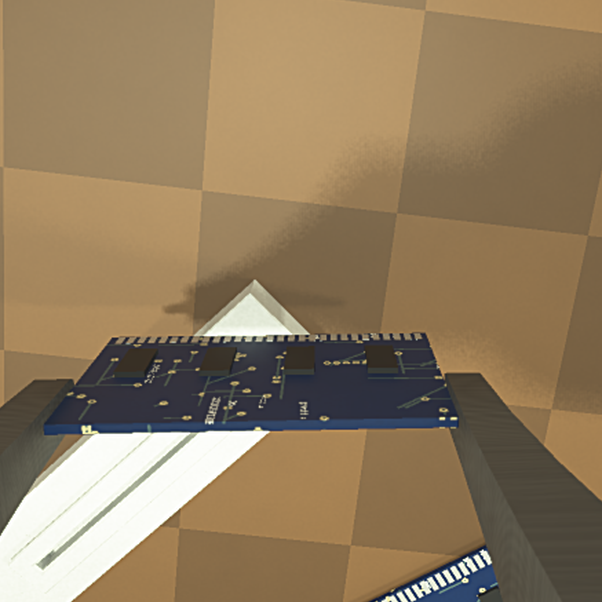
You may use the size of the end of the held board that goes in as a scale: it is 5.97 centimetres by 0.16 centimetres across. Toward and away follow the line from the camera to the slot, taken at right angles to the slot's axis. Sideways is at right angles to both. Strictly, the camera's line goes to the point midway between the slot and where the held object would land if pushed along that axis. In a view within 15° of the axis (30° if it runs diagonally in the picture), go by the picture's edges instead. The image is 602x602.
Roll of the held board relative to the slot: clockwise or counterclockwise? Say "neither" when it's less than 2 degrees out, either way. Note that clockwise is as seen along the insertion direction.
clockwise

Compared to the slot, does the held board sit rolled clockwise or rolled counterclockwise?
clockwise

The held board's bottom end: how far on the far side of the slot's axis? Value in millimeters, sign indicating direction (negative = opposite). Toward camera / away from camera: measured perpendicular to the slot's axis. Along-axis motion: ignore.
-43

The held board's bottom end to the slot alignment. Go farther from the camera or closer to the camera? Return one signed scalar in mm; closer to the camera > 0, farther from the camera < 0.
-43

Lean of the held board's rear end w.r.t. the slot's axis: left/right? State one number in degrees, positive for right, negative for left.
0

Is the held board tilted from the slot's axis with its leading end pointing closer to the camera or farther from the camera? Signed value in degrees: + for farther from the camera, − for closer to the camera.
+4

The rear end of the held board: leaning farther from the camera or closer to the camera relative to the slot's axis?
closer

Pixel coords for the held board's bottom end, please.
(270, 338)

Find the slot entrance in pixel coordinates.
(133, 486)

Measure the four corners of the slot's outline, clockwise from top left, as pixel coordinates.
(36, 565), (229, 395), (236, 401), (43, 570)

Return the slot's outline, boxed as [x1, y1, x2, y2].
[36, 395, 236, 570]

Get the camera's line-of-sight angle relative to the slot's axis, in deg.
34

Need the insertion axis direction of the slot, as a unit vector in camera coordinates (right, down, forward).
[-0.01, -0.29, 0.96]

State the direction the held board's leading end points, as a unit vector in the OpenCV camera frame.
[-0.04, -0.24, 0.97]

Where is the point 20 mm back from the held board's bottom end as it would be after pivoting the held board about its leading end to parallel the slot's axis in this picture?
(259, 382)

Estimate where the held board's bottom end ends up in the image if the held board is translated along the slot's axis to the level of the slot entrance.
(272, 330)
